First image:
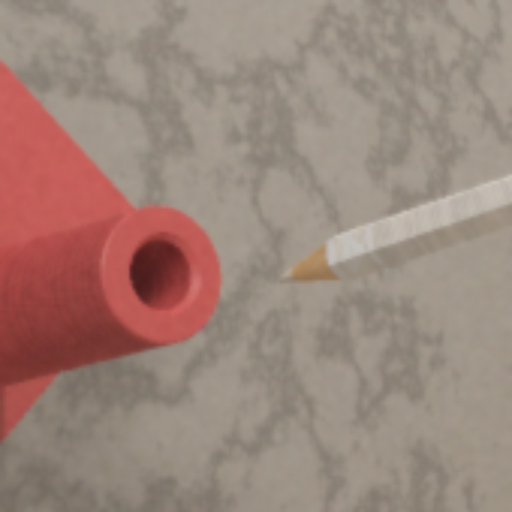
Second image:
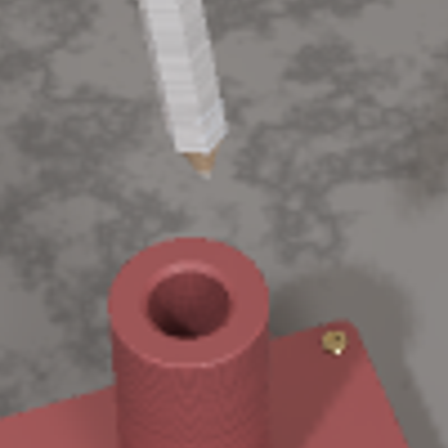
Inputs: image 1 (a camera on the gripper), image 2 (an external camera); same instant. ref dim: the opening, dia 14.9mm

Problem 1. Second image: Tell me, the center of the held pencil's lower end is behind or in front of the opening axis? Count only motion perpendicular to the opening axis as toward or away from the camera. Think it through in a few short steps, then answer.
The second image: leading end at [206, 177], opening at [188, 300]
The first image: leading end at [281, 278], opening at [166, 273]
Let g be the gap along the axis, d the offset away from the second image's camera, and s the offset to the right in the second image
s ≈ 3.9 mm
In the second image it looks 21.0 mm out along the axis: 0.59 g + 0.8 d = 21.0
In the first image it looks 7.0 mm across the axis (down is positive): 0.96 d + 0.27 s = 7.0
Solving: g = 27.2 mm, d = 6.2 mm
Final answer: behind
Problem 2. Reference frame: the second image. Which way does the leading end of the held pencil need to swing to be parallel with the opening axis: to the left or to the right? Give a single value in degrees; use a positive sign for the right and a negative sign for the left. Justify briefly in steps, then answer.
Leading end at [206, 177]
30 mm back along its center line: [184, 70]
If it were straight, that would be at [202, 62]
The difference has a component of 19.0 px to the left
At about 6.08 px/mm, that's 19.0 / 6.08 = 3.1 mm
Its back end leans asin(3.1 / 30) = 6° that way, so its leading end points to the right
Final answer: -6
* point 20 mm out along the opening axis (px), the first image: [250, 251]
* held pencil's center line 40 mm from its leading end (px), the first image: [465, 216]
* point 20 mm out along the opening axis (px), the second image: [185, 231]
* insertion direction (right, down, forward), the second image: [0.07, 0.49, 0.87]
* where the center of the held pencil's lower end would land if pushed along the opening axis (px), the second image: [209, 271]
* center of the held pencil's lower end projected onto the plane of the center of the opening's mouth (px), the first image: [166, 308]
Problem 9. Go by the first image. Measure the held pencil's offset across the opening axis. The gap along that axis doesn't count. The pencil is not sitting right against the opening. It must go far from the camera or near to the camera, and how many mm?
Far from the camera, by 1.9 mm.
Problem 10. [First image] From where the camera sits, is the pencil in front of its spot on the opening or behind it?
in front
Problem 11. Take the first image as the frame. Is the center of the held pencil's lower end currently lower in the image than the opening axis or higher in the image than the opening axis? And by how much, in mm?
lower, 7.0 mm
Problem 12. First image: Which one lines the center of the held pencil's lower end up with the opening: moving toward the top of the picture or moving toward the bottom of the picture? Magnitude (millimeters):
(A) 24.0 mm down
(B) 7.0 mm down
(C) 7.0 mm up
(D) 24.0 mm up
C
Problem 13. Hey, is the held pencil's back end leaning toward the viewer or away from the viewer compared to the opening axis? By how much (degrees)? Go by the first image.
away, 5 degrees
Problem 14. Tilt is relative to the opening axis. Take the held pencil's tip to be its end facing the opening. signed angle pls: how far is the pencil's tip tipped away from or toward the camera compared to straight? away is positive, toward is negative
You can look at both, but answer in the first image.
-5°
